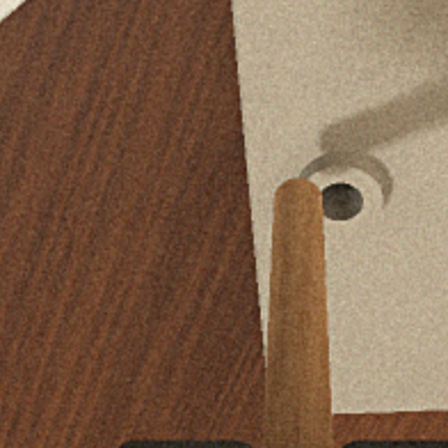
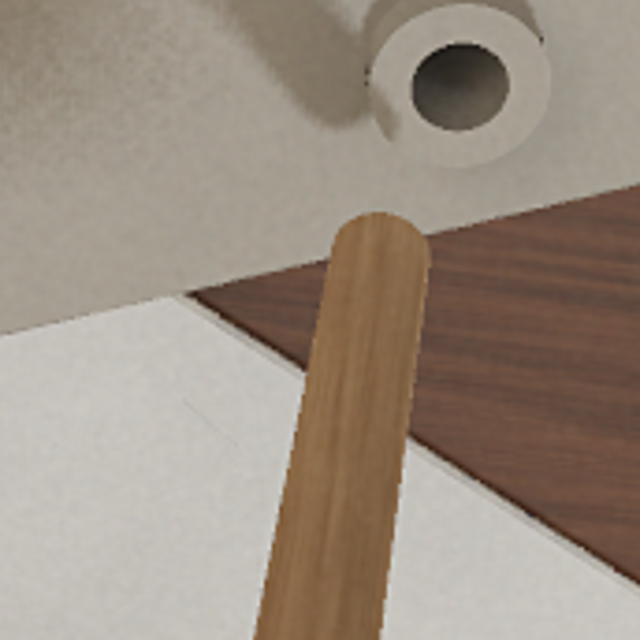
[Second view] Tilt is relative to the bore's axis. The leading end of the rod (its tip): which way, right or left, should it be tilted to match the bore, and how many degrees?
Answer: Left, 9°

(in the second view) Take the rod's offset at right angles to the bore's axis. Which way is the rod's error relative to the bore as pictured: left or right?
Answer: Left

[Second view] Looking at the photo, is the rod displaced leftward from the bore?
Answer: Yes

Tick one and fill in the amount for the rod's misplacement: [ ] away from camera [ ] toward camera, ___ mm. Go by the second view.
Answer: Away from camera, 5.9 mm

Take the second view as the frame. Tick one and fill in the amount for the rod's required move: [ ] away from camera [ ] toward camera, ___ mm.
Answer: Toward camera, 5.9 mm

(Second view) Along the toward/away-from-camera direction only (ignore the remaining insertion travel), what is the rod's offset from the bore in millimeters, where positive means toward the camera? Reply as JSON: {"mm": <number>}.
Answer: {"mm": -5.9}
